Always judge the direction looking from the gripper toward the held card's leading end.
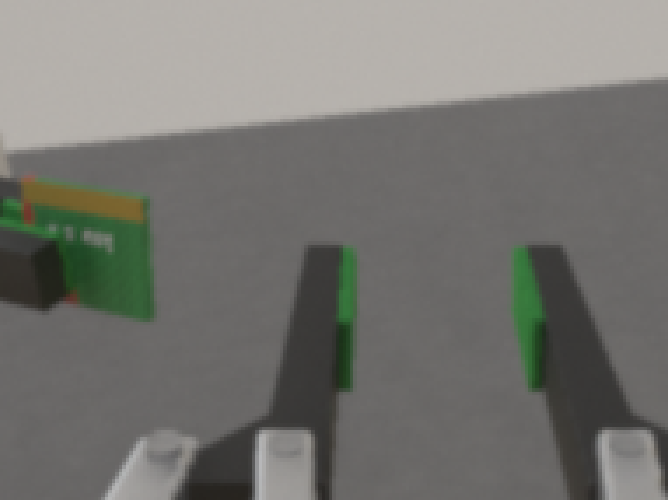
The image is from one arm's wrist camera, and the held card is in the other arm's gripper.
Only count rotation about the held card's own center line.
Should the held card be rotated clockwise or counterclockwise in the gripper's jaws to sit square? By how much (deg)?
Clockwise, 11°
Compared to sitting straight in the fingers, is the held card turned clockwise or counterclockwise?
Counterclockwise
